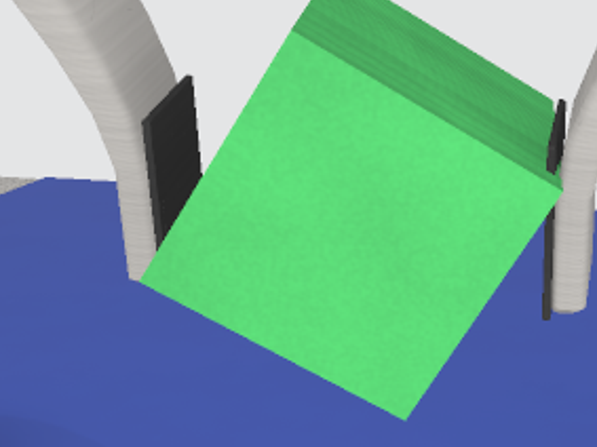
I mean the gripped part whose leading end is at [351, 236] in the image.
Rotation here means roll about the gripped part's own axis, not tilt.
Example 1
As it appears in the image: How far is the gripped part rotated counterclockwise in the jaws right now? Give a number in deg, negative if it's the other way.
-31
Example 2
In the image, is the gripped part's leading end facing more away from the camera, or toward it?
Toward
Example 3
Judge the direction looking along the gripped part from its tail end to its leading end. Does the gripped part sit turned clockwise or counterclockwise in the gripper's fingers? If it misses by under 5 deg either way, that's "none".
Counterclockwise
